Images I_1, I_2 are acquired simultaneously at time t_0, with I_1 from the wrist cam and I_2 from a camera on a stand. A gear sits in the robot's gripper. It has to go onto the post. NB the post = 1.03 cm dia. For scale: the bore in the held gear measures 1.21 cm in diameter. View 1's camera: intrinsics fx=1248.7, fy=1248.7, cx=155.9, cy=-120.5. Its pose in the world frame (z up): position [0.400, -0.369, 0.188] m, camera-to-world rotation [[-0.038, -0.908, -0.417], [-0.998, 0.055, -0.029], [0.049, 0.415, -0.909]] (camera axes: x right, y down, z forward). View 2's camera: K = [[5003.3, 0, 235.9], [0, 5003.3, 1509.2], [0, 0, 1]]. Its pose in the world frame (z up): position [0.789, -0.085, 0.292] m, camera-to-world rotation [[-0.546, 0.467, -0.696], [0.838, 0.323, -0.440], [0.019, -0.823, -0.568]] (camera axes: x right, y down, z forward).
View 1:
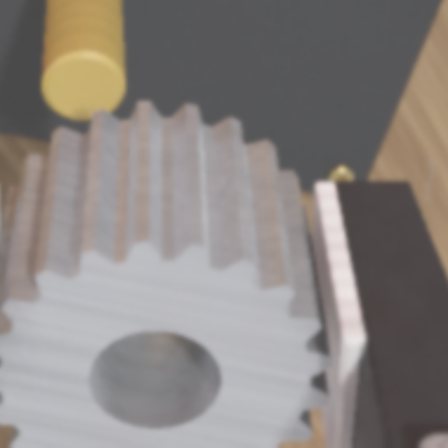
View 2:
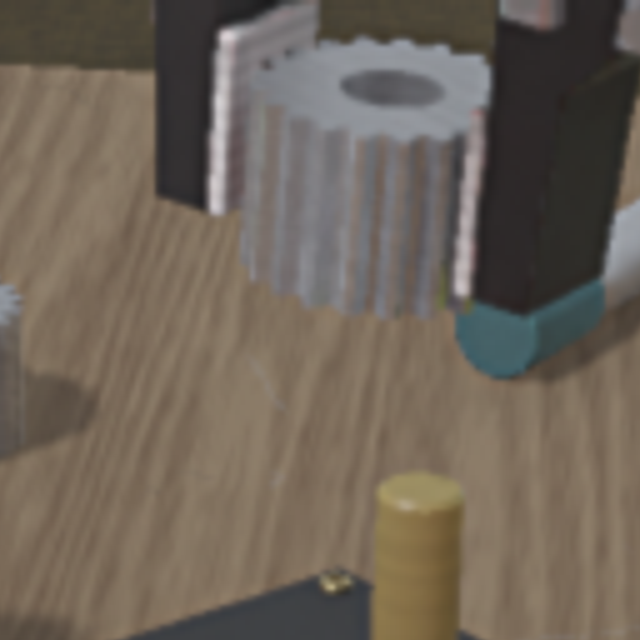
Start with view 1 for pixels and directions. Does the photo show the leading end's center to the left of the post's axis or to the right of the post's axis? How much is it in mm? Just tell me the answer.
right, 7.7 mm

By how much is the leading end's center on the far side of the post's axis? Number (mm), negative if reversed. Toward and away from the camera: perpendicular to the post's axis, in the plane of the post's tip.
1.0

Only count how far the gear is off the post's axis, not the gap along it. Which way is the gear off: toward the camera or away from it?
Away from the camera, 1.0 mm.

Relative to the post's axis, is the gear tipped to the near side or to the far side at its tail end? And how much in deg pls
0°
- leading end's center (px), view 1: (155, 227)
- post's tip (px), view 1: (83, 89)
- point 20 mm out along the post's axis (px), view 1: (83, 192)
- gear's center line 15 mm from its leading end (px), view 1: (155, 333)
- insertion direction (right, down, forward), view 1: [-0.05, -0.41, 0.91]
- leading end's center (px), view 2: (378, 264)
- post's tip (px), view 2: (421, 488)
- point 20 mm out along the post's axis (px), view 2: (428, 324)
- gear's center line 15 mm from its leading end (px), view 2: (389, 138)
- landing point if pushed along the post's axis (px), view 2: (371, 469)
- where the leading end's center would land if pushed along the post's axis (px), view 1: (145, 93)

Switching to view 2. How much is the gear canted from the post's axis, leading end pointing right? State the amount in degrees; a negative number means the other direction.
-3

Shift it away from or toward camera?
Toward

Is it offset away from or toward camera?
Away
